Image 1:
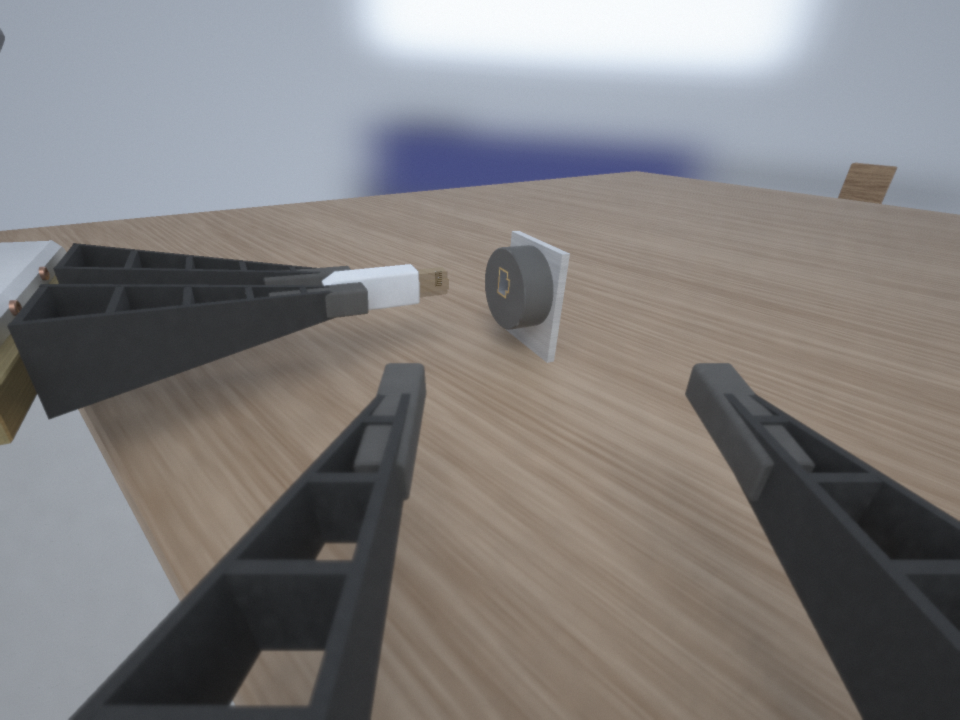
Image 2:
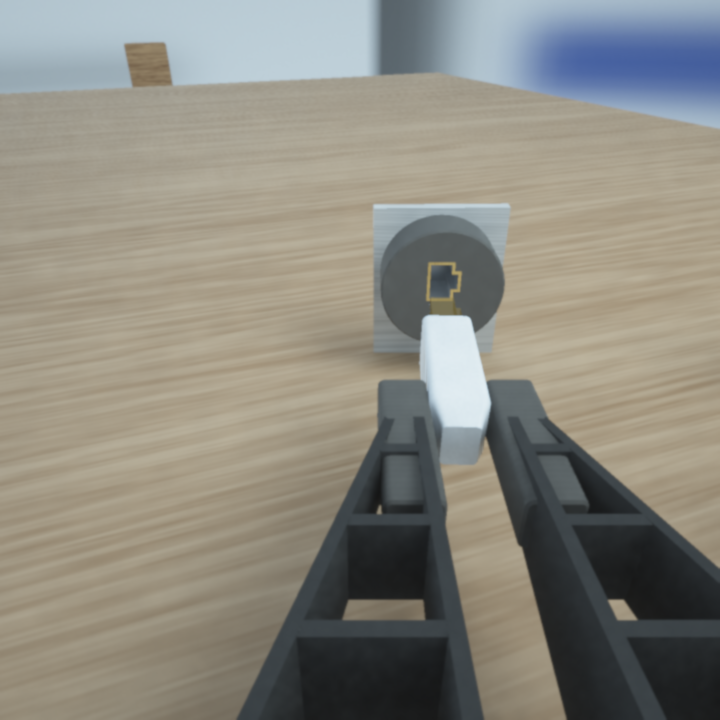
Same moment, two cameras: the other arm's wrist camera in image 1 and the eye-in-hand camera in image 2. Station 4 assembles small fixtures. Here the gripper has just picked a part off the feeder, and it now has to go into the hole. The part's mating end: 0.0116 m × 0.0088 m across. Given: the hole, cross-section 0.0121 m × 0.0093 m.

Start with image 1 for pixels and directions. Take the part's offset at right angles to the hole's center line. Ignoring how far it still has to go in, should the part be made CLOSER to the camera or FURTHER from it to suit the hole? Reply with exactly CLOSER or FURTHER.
CLOSER
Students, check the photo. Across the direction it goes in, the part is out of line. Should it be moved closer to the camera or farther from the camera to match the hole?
Closer
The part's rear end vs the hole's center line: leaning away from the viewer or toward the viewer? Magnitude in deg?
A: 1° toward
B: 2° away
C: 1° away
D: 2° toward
B
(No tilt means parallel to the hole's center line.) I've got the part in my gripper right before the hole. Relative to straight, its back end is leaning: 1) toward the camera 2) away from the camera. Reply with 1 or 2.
2
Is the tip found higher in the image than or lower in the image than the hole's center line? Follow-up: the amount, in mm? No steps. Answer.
Higher, 4.2 mm
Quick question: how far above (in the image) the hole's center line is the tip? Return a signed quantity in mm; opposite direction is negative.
4.2
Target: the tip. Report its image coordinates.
[445, 280]
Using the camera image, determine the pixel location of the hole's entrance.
[502, 282]
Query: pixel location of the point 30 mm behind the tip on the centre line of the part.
[384, 287]
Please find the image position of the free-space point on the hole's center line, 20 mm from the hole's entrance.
[467, 286]
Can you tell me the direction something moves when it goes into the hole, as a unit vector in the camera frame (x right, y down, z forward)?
[0.89, -0.16, 0.42]
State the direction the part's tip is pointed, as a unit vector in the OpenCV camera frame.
[0.91, -0.17, 0.39]
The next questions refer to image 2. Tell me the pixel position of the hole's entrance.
[440, 281]
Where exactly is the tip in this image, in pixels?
[440, 315]
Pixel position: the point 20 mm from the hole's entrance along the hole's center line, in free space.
[447, 308]
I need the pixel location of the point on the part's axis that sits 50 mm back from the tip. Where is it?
[457, 426]
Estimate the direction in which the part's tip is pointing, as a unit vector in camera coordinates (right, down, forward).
[0.04, -0.56, 0.83]
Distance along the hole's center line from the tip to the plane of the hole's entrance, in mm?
30.5 mm
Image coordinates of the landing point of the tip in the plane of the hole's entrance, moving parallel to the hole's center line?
[430, 273]
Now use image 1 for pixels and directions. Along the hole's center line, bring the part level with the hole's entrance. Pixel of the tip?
[499, 274]
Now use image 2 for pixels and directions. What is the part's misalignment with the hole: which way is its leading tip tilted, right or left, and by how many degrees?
Right, 2 degrees
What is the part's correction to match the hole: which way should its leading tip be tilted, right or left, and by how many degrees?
Left, 2 degrees
